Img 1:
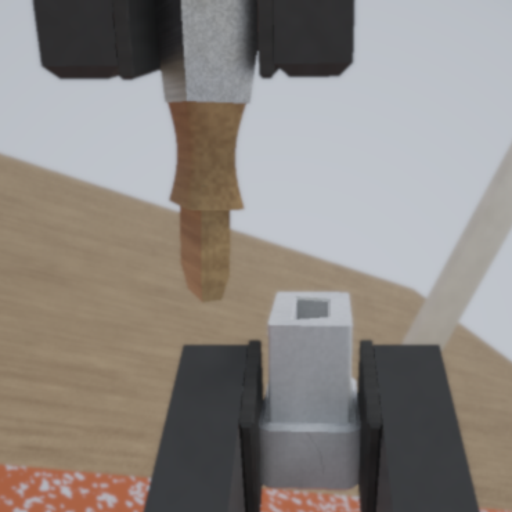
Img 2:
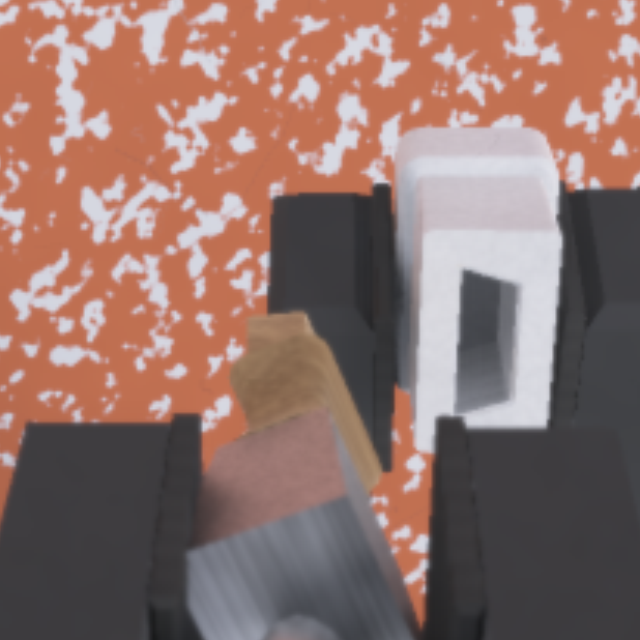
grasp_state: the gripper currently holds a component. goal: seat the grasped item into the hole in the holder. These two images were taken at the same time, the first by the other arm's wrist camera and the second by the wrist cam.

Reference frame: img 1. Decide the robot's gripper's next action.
Tilt the component's back end 2.1° left, pivoting on its tip. Turn it 22.4° clockwise, as seen from its back end. Shift the component 15.6 mm right and 1.1 mm towards the camera. Then guide it straight in.
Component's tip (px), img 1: [205, 294]
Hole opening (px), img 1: [311, 307]
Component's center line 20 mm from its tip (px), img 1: [205, 153]
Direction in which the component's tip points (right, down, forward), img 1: [-0.03, 0.95, 0.31]
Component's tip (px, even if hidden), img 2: [302, 356]
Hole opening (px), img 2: [485, 345]
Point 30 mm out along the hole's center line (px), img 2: [520, 522]
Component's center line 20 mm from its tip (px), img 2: [308, 466]
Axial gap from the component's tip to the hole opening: 1.8 mm
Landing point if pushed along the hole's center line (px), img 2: [302, 347]
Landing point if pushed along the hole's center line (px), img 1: [205, 306]
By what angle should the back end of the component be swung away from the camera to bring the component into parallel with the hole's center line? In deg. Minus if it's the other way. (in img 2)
0.2
